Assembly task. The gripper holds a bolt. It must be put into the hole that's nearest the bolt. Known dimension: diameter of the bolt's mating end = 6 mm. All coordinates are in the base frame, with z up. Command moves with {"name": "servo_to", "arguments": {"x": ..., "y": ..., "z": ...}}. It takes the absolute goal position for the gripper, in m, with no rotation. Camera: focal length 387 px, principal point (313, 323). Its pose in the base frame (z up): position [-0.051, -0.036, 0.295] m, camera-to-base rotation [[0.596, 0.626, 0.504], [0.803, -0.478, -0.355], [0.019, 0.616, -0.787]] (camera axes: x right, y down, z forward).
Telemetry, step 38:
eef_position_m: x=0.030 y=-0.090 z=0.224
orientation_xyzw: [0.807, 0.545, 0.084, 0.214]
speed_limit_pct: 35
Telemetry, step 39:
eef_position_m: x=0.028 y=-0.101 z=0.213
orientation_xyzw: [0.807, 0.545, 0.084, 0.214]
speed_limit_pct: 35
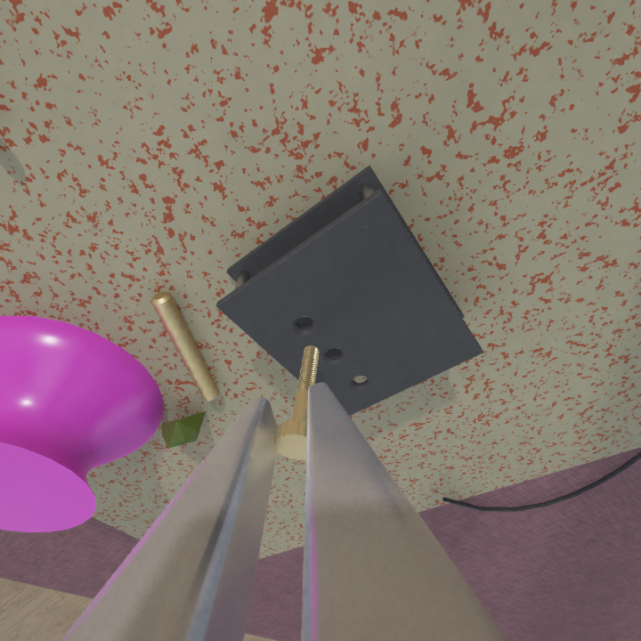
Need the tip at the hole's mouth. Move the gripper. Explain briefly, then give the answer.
Now at x=0.028 y=-0.101 z=0.213
Move by x=-0.005 y=0.000 z=-0.011
x: 0.028 - 0.005 = 0.023
y: -0.101 + 0.000 = -0.101
z: 0.213 - 0.011 = 0.202
Answer: {"name": "servo_to", "arguments": {"x": 0.023, "y": -0.101, "z": 0.202}}
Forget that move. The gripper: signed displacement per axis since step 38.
x=-0.002 y=-0.011 z=-0.011
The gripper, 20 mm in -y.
{"name": "servo_to", "arguments": {"x": 0.028, "y": -0.121, "z": 0.213}}
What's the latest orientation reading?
[0.807, 0.545, 0.084, 0.214]
